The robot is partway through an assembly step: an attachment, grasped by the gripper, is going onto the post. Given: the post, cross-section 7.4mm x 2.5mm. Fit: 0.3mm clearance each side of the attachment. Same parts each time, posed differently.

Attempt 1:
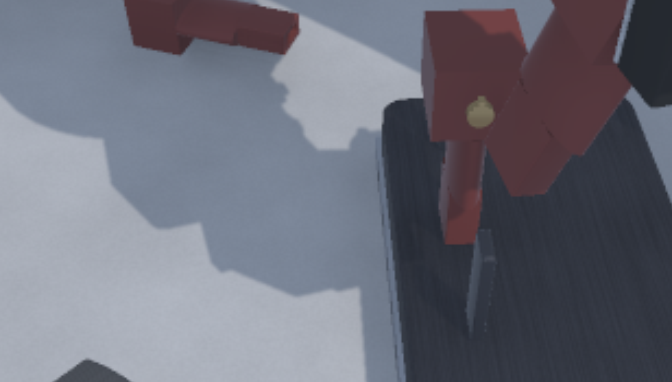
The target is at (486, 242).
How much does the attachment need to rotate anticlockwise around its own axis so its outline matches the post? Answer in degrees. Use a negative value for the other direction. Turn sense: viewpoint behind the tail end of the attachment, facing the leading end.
-17
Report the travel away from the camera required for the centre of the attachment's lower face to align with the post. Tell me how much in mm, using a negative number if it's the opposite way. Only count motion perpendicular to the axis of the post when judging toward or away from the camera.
-1.8
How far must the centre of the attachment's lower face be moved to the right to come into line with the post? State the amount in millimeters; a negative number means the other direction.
-2.5
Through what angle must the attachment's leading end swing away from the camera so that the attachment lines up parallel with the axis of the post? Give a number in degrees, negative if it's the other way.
-1
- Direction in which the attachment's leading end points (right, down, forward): [-0.32, 0.56, 0.76]
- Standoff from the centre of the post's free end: 15.9 mm

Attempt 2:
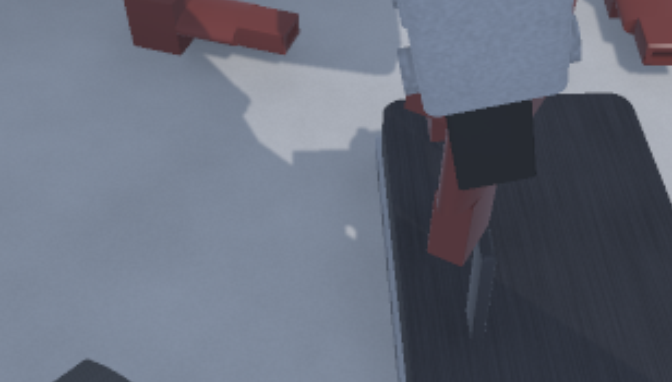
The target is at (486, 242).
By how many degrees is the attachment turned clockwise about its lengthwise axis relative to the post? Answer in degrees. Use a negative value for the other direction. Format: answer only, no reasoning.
31
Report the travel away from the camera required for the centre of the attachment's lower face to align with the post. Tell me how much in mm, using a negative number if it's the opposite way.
1.1
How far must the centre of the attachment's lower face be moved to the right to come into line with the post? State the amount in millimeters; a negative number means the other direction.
4.9
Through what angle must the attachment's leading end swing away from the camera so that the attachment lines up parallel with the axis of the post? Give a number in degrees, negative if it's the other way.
0
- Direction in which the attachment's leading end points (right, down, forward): [-0.07, 0.65, 0.76]
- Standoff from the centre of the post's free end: 1.4 mm

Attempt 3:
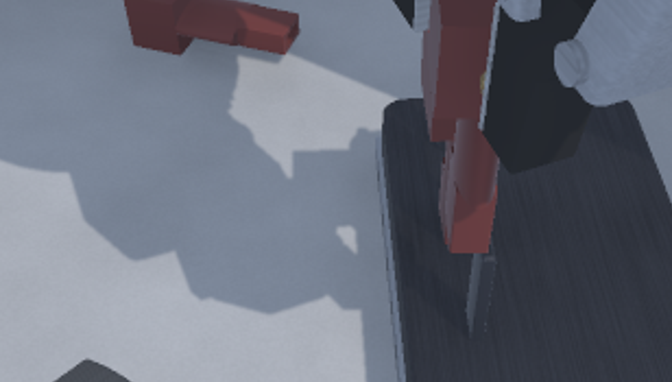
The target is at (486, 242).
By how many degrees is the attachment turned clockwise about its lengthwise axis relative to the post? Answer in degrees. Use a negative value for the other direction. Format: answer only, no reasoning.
3
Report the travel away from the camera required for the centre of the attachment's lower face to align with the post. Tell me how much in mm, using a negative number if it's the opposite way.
-1.8
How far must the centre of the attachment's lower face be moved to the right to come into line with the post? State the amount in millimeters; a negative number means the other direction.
3.8
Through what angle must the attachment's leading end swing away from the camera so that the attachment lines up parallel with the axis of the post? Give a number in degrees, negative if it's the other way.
1
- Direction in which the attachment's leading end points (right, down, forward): [-0.04, 0.67, 0.74]
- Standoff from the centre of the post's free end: 0.7 mm

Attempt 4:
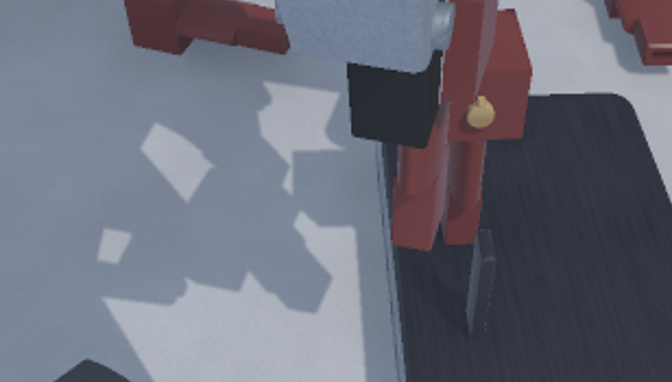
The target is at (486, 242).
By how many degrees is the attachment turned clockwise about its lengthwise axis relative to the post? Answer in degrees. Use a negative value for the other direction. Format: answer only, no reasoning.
18
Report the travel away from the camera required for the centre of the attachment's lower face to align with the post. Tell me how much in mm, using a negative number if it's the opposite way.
2.1
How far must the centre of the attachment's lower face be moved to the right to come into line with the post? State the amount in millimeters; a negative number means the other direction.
11.8
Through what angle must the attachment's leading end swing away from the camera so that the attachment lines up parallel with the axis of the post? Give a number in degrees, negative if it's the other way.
6
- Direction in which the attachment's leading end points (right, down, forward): [-0.03, 0.73, 0.69]
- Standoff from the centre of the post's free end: 4.3 mm
